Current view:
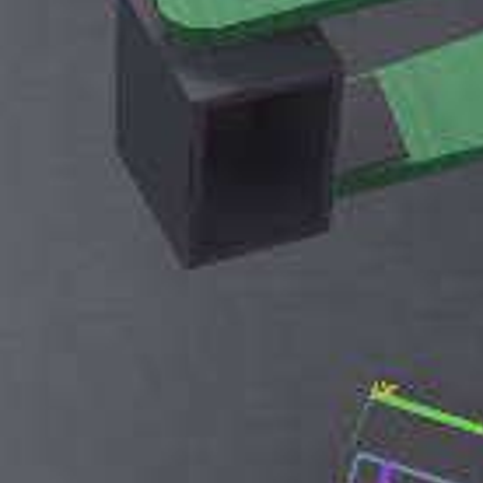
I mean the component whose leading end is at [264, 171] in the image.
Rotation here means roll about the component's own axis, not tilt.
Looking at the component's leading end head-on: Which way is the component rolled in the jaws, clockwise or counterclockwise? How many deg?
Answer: clockwise, 13.5°

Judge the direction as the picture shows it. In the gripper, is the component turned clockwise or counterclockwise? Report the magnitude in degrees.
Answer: clockwise, 13.5°

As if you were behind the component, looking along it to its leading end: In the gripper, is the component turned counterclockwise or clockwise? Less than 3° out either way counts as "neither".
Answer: counterclockwise

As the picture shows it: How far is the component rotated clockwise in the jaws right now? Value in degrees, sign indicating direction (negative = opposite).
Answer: +13.5
